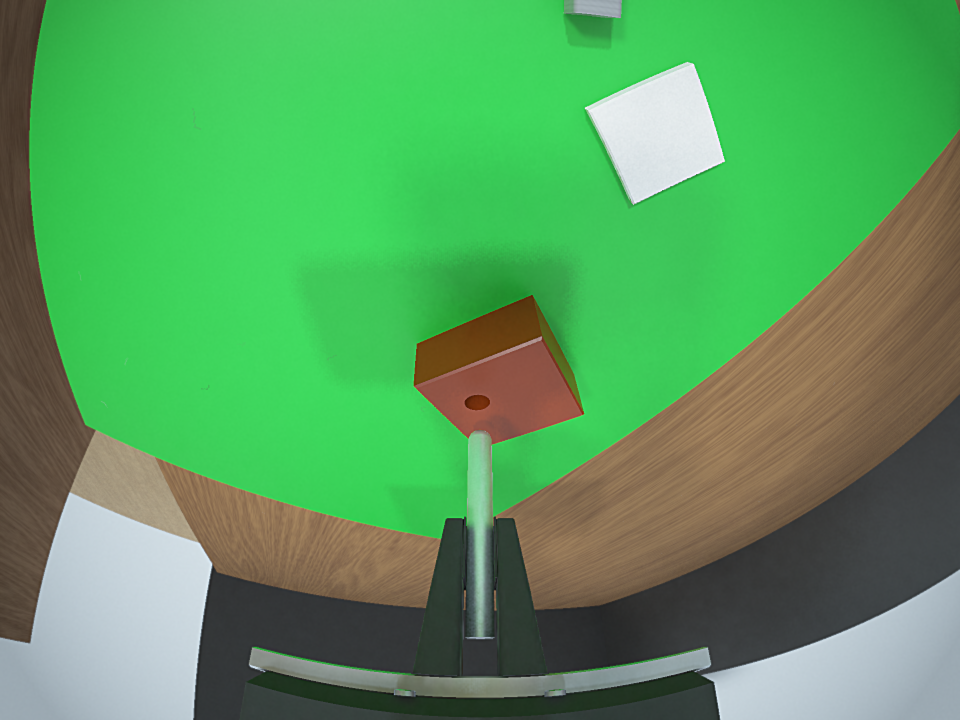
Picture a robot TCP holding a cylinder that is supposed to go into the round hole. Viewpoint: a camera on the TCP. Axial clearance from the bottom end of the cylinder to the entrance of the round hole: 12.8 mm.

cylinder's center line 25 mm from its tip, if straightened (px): (483, 496)
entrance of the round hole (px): (477, 402)
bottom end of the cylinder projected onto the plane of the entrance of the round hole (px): (478, 402)
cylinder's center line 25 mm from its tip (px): (479, 497)
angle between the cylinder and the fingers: 7°
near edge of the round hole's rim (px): (476, 394)
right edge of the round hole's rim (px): (490, 401)
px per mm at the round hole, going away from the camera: 1.6
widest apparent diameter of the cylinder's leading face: 10 px
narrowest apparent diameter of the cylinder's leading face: 6 px
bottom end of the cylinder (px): (479, 431)
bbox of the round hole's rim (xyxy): [464, 394, 490, 410]
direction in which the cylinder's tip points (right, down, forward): [0.00, -0.73, 0.68]
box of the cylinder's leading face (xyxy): [474, 428, 485, 434]

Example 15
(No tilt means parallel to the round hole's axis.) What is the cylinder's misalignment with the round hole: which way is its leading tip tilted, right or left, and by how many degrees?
Right, 3 degrees

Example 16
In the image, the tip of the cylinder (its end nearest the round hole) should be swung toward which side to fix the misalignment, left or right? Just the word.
left
